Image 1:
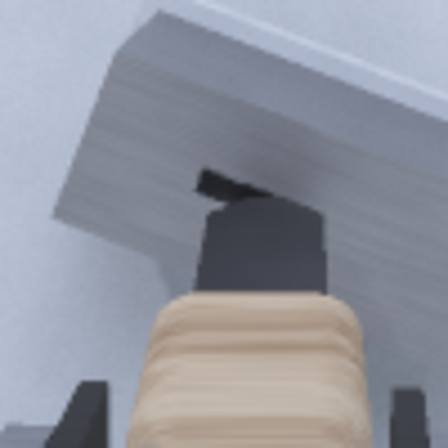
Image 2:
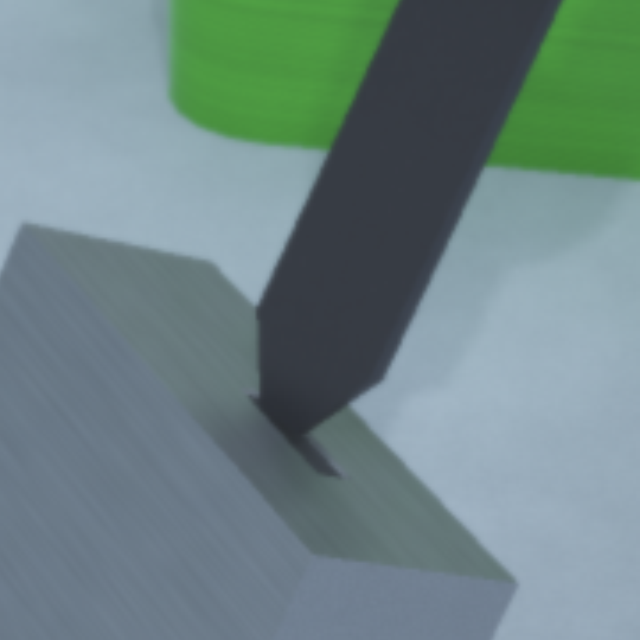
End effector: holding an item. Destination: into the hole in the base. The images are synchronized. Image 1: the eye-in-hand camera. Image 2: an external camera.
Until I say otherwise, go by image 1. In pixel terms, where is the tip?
[267, 202]
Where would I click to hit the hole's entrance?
[254, 203]
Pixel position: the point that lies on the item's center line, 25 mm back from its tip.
[262, 271]
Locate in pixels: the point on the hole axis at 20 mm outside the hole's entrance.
[242, 243]
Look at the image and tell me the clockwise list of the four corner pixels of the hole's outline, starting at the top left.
[203, 169], [314, 213], [305, 236], [194, 193]
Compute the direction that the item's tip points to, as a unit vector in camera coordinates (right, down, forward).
[-0.03, -0.08, 1.00]
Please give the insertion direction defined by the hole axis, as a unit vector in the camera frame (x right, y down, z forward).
[0.01, 0.00, 1.00]
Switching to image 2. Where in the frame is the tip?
[282, 421]
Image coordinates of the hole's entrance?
[295, 432]
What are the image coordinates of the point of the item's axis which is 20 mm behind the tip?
[374, 224]
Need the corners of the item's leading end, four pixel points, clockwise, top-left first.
[259, 407], [267, 408], [306, 434], [299, 433]
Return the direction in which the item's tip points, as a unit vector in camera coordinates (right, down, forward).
[-0.42, 0.90, 0.13]
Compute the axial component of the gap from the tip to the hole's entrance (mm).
0.3
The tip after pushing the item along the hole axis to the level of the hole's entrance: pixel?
[281, 423]
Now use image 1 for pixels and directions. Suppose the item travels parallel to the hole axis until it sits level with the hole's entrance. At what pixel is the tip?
[267, 201]
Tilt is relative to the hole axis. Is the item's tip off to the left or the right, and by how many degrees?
The left, 2°
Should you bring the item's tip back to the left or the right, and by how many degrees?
The right, 2°
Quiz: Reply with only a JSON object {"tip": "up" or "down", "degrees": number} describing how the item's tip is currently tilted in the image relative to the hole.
{"tip": "up", "degrees": 4}
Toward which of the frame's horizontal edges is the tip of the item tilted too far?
Toward the top edge
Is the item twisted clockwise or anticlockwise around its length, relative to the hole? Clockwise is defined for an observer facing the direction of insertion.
Anticlockwise
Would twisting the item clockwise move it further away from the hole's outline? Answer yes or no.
No
